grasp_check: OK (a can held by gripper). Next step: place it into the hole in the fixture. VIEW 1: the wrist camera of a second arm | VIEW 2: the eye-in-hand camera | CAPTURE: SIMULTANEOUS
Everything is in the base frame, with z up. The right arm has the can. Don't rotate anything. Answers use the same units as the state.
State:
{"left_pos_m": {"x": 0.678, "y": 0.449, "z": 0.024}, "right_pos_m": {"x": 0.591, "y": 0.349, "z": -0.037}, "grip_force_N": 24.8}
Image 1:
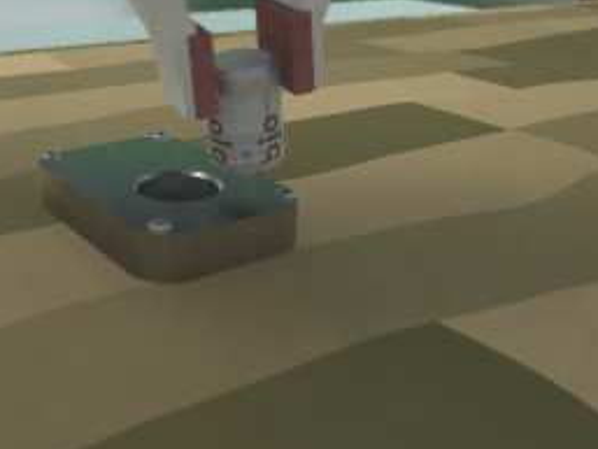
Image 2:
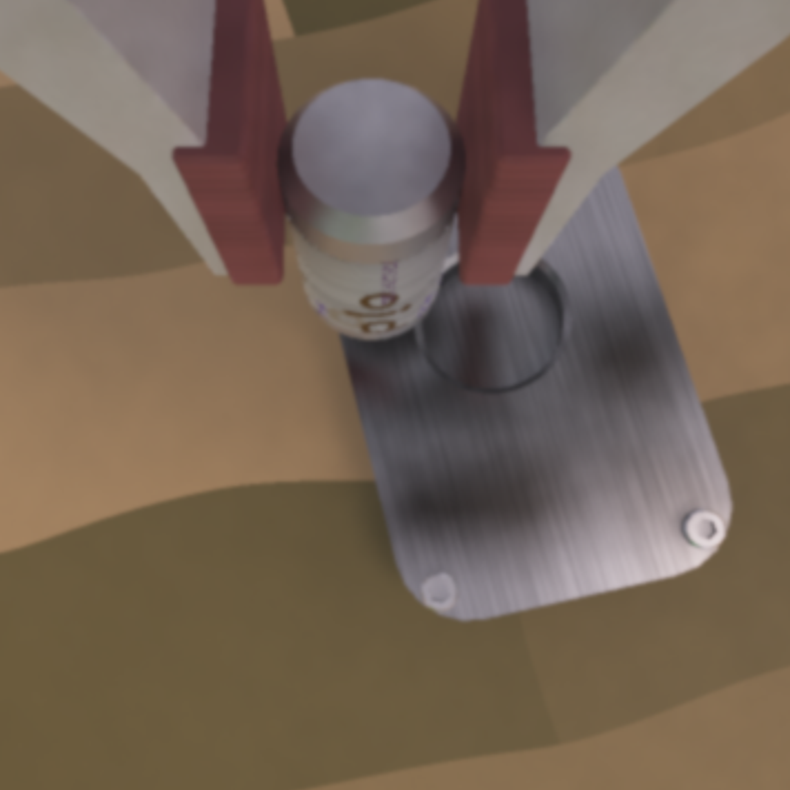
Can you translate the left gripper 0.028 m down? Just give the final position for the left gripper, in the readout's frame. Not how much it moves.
{"x": 0.678, "y": 0.449, "z": -0.004}
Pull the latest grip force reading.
24.8 N
